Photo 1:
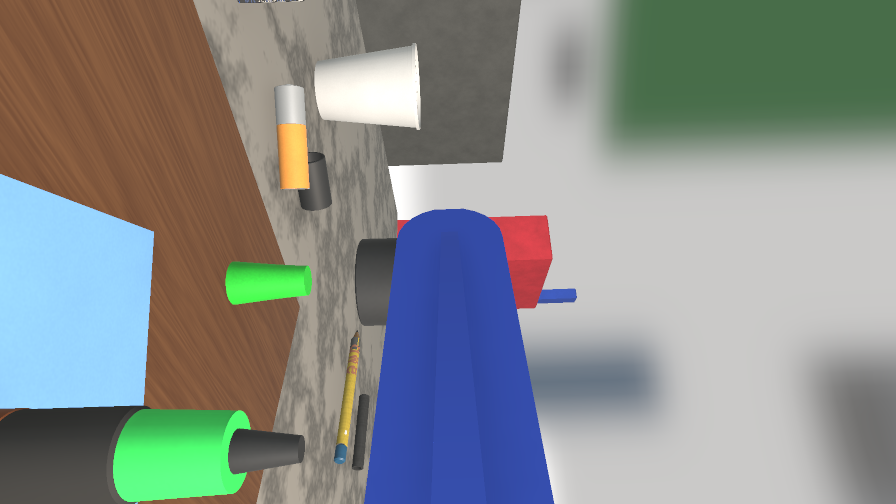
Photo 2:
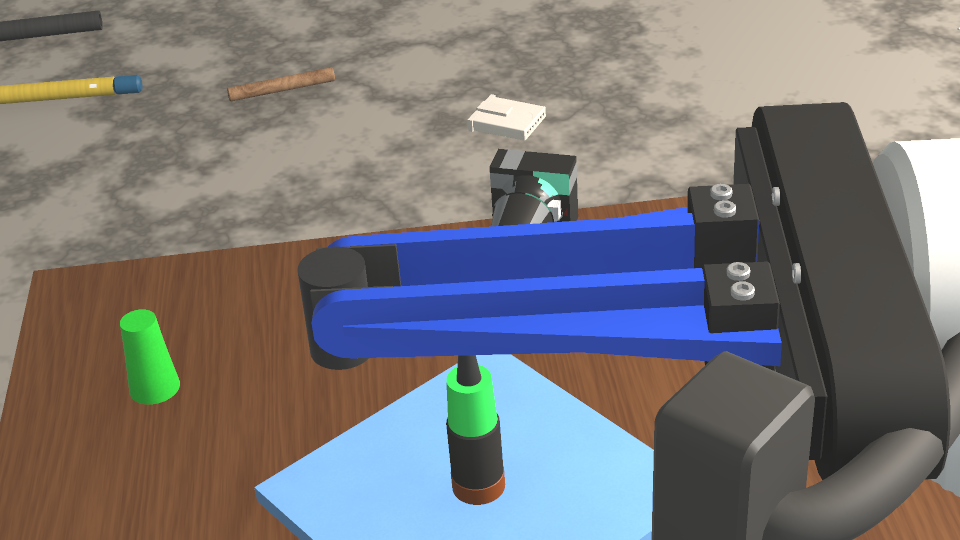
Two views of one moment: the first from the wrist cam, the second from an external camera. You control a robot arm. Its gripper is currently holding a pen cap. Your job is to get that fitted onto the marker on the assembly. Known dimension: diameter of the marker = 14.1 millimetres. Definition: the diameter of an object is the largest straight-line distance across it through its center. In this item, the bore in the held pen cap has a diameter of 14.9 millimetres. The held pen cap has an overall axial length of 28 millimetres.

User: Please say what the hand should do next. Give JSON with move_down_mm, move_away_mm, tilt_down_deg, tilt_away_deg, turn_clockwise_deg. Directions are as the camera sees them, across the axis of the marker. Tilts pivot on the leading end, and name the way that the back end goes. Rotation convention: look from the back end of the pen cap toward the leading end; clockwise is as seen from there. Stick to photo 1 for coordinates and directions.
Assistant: {"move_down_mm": 29.2, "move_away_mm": -16.6, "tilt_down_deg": 0, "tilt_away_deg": 1, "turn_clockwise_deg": 0}
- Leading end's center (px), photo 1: [362, 282]
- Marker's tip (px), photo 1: [301, 448]
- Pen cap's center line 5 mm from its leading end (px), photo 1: [387, 281]
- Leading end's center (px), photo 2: [342, 349]
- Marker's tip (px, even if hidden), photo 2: [466, 349]
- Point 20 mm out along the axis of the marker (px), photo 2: [461, 292]
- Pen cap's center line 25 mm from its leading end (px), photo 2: [332, 275]
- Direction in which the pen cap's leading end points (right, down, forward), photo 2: [0.05, 0.80, 0.60]
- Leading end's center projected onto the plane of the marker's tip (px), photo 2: [345, 370]
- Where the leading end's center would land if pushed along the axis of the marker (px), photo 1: [326, 283]

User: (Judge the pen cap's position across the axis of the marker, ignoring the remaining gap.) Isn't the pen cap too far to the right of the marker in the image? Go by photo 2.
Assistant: No
